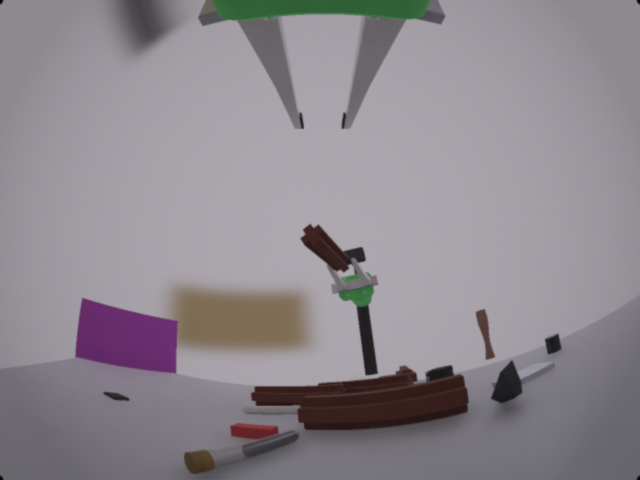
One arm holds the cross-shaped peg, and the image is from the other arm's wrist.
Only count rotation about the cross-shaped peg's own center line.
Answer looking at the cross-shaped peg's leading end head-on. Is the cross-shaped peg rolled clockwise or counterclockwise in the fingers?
counterclockwise
